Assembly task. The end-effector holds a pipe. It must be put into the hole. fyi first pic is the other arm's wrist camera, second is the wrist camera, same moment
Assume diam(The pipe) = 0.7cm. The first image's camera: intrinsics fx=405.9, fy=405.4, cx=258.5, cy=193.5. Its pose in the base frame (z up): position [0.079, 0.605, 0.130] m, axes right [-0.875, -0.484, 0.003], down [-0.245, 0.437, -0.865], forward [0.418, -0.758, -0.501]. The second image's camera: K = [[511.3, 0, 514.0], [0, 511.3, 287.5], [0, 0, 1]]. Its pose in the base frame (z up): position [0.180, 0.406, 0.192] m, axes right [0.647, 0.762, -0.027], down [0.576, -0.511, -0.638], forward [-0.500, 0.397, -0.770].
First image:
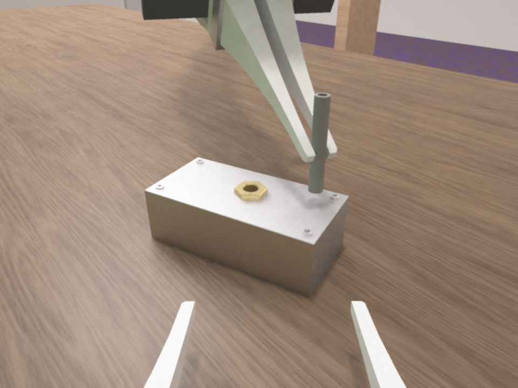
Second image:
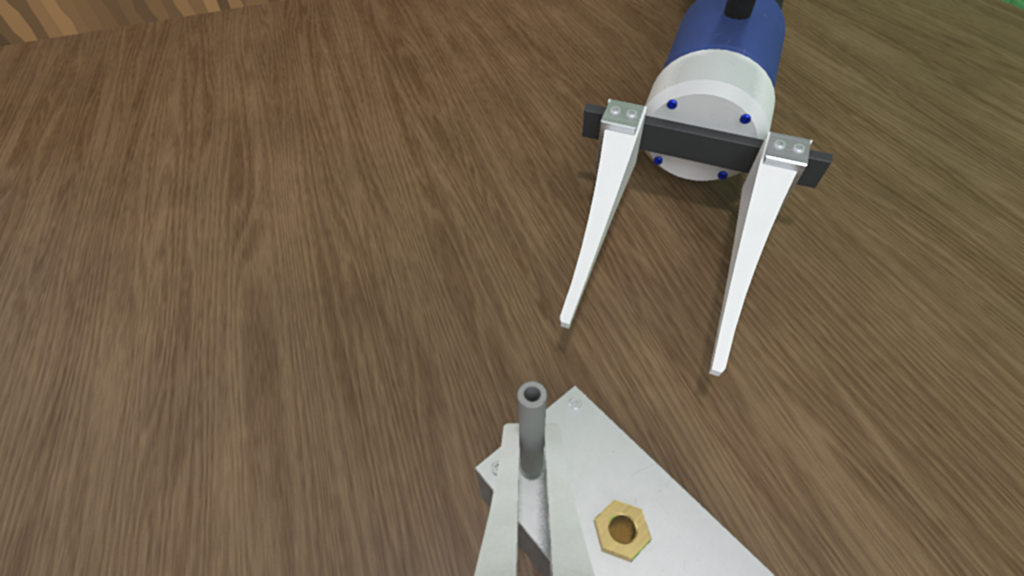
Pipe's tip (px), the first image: (315, 190)
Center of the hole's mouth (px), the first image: (250, 187)
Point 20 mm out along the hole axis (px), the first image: (250, 150)
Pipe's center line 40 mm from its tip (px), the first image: (321, 107)
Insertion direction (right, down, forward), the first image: [0.00, 0.87, 0.50]
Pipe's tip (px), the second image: (531, 463)
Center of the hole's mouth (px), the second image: (623, 528)
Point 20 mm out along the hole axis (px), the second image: (633, 506)
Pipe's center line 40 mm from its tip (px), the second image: (532, 404)
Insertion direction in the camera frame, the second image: [0.03, 0.64, 0.77]
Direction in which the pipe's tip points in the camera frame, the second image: [0.02, 0.63, 0.78]
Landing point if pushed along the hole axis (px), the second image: (531, 467)
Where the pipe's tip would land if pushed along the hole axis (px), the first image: (314, 195)

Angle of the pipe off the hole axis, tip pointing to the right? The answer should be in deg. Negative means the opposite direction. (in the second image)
-0.3

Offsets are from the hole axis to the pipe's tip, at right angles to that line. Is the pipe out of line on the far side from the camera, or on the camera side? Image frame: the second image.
On the far side from the camera, 10.3 mm.

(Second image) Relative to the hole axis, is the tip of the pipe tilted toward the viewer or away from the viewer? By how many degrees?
Away, 0.5 degrees
